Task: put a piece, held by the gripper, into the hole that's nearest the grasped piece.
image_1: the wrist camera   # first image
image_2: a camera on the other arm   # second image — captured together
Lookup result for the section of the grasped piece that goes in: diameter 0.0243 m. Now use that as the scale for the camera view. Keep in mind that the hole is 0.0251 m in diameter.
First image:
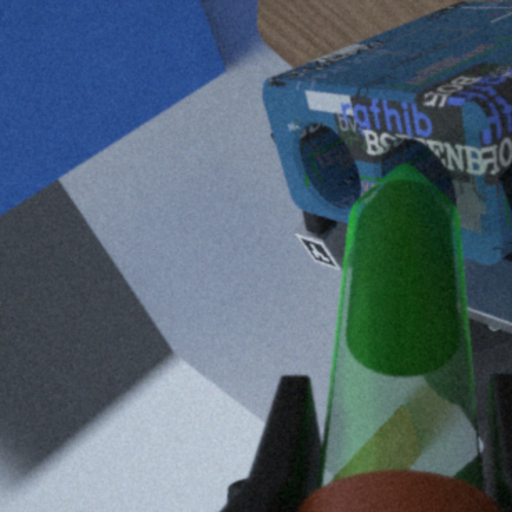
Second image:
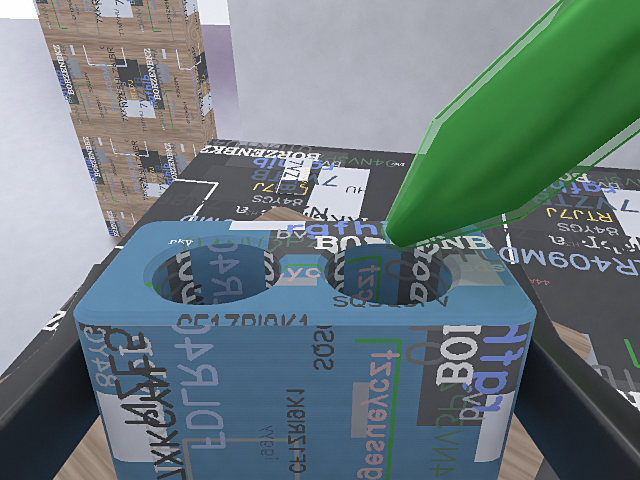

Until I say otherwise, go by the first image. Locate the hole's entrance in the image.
(413, 188)

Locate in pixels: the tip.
(405, 175)

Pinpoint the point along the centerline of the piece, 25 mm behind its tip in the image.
(404, 237)

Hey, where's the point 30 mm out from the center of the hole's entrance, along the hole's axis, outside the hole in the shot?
(324, 242)

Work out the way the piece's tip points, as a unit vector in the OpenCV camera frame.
[0.00, -0.70, 0.72]

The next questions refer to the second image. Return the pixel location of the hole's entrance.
(387, 265)

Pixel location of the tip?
(391, 239)

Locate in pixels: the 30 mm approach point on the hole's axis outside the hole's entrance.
(398, 110)

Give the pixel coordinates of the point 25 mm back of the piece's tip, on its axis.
(491, 155)

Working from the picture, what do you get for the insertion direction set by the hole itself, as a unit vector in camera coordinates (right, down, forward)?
[0.00, 0.90, 0.44]

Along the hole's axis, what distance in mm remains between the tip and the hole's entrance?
3 mm

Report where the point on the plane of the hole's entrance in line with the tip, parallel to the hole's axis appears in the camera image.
(390, 253)

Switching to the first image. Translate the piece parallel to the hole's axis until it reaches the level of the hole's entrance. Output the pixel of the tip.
(413, 170)

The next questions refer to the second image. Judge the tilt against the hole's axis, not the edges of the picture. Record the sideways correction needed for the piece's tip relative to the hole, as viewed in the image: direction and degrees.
Right, 41.8°

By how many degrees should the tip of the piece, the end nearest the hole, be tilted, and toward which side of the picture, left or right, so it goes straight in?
41.8° to the right

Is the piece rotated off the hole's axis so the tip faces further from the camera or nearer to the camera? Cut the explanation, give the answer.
Further

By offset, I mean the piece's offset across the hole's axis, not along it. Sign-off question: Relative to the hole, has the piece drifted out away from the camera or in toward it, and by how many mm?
Out away from the camera, 5 mm

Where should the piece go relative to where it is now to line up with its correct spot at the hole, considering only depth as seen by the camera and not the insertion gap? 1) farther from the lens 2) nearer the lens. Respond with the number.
2

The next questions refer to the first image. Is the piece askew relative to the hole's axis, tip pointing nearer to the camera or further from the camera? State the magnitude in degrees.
33.4° further
